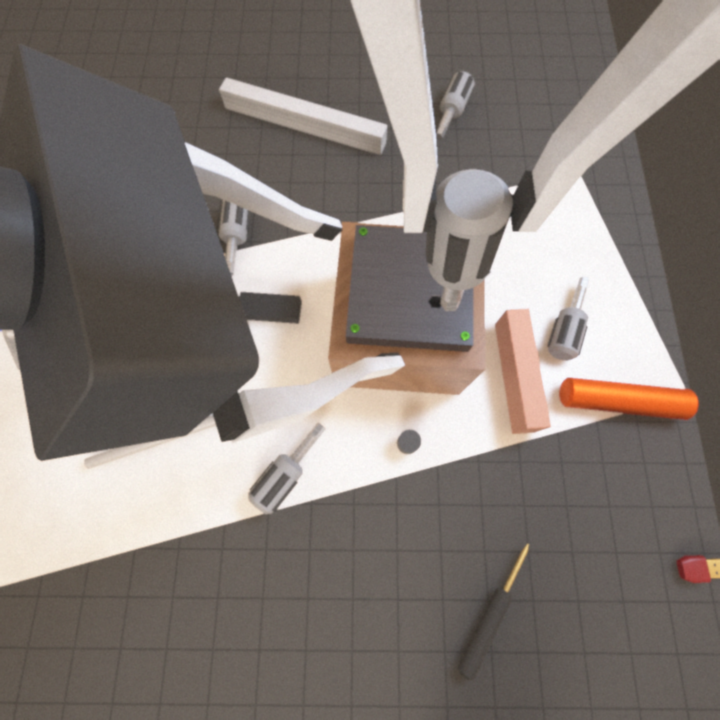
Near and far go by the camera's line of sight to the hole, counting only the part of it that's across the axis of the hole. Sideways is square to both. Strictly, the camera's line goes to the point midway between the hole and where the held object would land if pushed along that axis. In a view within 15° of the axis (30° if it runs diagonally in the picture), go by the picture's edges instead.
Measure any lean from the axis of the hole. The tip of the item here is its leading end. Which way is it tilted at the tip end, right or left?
right
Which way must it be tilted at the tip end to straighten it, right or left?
left
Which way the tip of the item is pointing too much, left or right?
It points too much to the right.
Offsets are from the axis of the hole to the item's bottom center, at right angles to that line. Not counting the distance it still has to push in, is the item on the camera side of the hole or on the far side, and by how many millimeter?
On the camera side, 35 mm.
